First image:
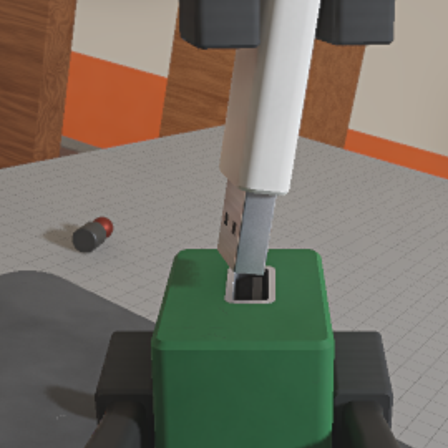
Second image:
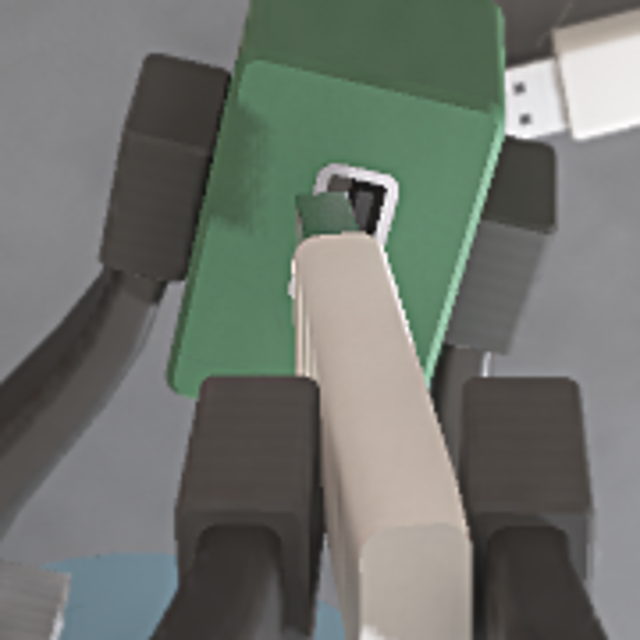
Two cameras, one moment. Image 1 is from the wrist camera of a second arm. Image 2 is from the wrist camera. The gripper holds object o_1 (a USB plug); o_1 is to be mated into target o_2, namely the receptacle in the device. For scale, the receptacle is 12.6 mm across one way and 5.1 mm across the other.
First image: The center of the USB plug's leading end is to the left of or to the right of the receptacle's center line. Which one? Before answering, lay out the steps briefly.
Tip at (239, 262), receptacle at (251, 283)
Gap along the axis ≈ 3.3 mm
Pushed straight in, it lands at (239, 283)
Its miss has a component of 11.4 px to the left
Scale that way ≈ 6.84 px/mm
Offset = 11.4 / 6.84 = 1.7 mm
=> left

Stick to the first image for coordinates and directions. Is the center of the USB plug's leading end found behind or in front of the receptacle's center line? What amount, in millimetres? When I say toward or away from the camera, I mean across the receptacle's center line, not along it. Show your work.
The first image: tip at (239, 262), receptacle at (251, 283)
The second image: tip at (322, 254), receptacle at (343, 240)
Let g be the gap along the axis, d the offset away from the first image's camera, and s the offset to the right in the first image
s ≈ -1.7 mm
In the first image it looks 3.1 mm out along the axis: 0.93 g + 0.37 d = 3.1
In the second image it looks 1.4 mm out along the axis: 0.5 g - 0.86 d + 0.09 s = 1.4
Solving: g = 3.3 mm, d = 0.1 mm
=> 0.1 mm behind

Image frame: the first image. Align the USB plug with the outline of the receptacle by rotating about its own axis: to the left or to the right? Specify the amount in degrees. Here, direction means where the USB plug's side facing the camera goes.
14° left

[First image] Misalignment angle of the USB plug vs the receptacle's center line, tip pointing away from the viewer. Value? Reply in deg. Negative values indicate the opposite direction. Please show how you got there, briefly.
If it were straight, the USB plug would be seen about 69° from end-on
It's seen about 75° from end-on
Its back end leans 75 - 69 = 6° away from the viewer, so its tip points toward the viewer
=> -6

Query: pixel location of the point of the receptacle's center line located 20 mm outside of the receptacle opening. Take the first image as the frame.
(250, 150)

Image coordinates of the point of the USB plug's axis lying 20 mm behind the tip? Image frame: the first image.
(260, 126)

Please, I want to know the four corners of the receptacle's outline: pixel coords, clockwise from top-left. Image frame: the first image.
(234, 268), (268, 268), (268, 300), (231, 300)

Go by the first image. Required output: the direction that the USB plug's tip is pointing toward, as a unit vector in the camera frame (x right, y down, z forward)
[-0.16, 0.96, 0.24]

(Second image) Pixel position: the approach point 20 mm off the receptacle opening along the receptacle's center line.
(329, 367)

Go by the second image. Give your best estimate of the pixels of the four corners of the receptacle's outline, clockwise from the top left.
(330, 172), (388, 185), (355, 306), (299, 294)

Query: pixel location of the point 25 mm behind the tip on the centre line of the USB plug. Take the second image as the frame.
(360, 404)

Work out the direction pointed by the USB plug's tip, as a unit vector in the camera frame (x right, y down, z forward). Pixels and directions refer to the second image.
[-0.16, -0.43, 0.89]

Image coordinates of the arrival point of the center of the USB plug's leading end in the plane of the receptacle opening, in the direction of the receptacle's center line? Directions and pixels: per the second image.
(324, 235)
